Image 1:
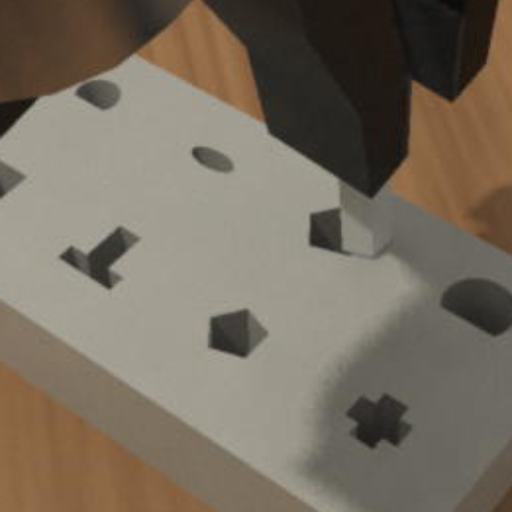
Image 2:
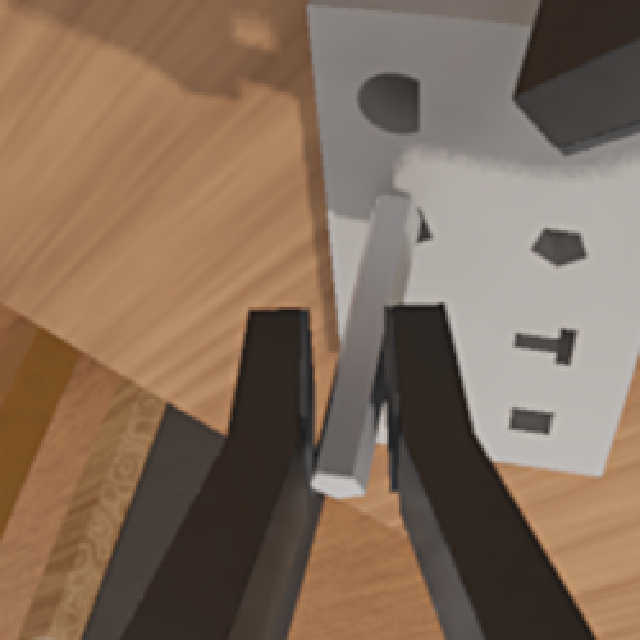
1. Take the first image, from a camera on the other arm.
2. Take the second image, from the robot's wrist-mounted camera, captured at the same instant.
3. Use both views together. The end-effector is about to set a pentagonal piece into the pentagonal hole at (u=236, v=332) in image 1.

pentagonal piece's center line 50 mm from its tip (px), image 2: [338, 471]
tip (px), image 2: [396, 208]
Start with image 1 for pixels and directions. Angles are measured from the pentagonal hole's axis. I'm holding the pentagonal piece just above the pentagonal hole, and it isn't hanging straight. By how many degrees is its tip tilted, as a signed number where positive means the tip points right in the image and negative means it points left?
4.5°
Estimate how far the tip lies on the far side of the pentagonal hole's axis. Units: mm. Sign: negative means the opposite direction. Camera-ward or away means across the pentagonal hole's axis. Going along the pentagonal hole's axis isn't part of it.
20
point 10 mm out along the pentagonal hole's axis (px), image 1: [234, 293]
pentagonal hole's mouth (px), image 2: [559, 247]
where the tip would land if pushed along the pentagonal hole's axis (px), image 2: [396, 206]
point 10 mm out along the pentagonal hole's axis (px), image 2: [554, 291]
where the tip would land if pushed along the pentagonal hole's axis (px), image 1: [364, 241]
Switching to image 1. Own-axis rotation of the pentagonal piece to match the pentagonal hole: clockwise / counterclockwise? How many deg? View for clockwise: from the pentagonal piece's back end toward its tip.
counterclockwise, 1.0 degrees
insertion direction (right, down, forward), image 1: [0.02, 0.59, 0.80]
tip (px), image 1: [364, 239]
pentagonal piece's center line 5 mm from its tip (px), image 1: [364, 219]
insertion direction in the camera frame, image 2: [0.23, -0.77, 0.59]
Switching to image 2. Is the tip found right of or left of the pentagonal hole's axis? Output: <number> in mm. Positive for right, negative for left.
-29
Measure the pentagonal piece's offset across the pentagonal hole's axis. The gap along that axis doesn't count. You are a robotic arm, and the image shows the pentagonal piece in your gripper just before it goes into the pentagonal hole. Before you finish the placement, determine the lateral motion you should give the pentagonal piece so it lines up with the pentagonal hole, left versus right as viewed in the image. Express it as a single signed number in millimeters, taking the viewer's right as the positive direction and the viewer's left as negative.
+29 mm
